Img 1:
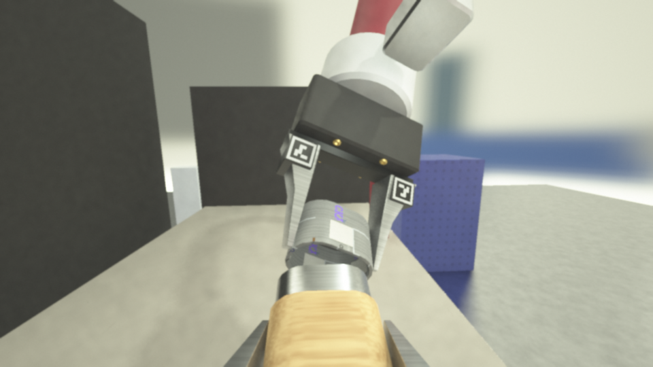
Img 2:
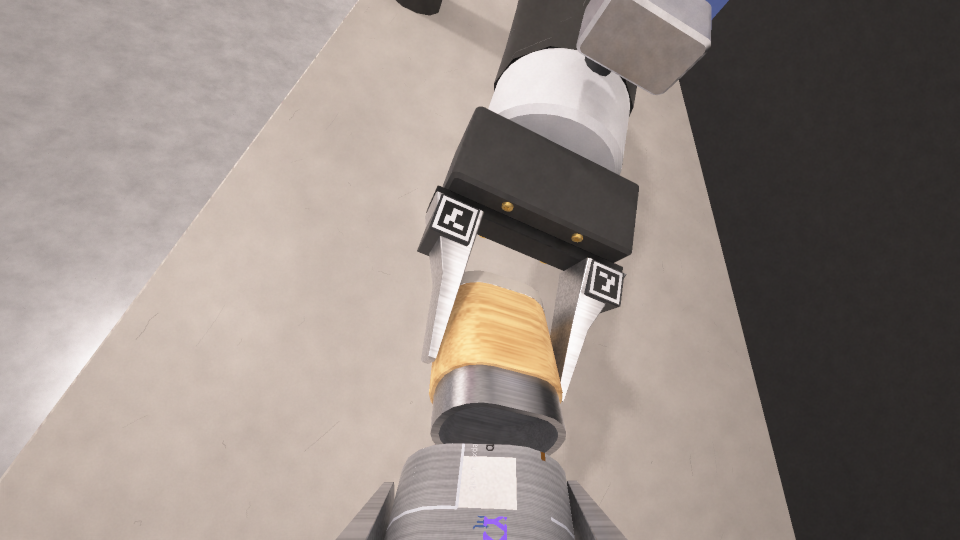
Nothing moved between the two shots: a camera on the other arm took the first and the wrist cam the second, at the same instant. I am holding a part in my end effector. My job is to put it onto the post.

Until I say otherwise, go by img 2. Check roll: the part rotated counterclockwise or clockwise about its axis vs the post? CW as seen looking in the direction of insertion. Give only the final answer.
Counterclockwise
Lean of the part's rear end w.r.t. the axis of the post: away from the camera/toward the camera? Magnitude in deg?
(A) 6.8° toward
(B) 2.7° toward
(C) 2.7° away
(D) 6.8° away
A
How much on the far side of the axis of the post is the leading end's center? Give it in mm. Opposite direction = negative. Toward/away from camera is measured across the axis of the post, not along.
1
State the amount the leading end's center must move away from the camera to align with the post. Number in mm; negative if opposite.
-1
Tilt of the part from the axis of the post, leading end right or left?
Right
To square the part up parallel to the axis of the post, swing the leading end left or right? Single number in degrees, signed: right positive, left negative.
-4.4
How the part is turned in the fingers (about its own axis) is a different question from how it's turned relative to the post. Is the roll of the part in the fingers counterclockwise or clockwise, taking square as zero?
Counterclockwise
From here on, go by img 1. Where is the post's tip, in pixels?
[322, 286]
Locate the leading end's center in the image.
[329, 268]
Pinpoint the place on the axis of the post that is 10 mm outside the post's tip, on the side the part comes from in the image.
[321, 269]
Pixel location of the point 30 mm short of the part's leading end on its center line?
[331, 228]
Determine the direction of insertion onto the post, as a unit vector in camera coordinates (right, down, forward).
[0.06, 0.54, -0.84]
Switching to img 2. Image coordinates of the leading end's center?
[483, 482]
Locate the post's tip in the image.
[498, 436]
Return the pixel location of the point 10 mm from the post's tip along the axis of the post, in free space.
[500, 466]
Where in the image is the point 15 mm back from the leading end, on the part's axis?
[480, 536]
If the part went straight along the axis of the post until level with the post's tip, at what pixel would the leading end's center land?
[482, 439]
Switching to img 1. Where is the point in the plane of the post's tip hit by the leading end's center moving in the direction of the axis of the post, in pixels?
[330, 289]
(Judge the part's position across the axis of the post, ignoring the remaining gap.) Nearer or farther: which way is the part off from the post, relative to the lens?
Farther
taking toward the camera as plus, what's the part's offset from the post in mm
-4 mm
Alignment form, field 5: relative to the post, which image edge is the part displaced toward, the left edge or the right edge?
Right edge
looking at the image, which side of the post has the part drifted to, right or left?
right
